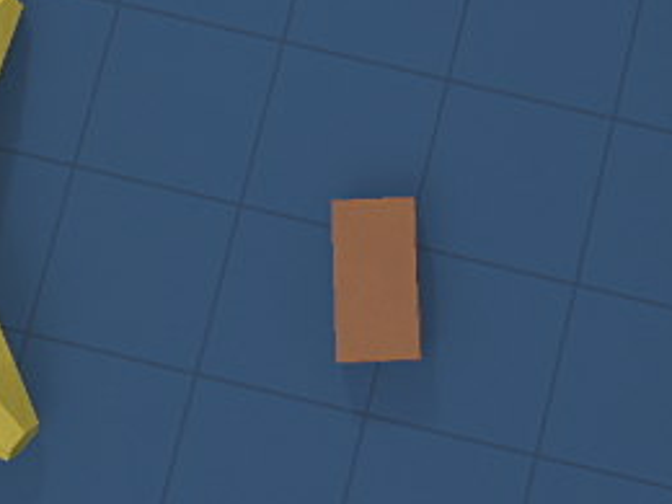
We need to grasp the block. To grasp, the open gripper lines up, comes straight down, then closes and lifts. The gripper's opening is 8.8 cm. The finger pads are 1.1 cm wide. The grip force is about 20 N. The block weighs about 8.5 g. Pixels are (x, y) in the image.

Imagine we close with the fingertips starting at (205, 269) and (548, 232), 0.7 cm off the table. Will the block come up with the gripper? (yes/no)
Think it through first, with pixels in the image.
Way in: clear.
The fingers overlap it by 0.4 cm from their tips.
Width at the pads: 2.0 cm
Once gripped, the pads press on it head-on.
Weight: about 8.5 g
Center of mass: (376, 280), 0.8 cm horizontally from the middle of where it's gripped
The pads can hold that.
Answer: yes
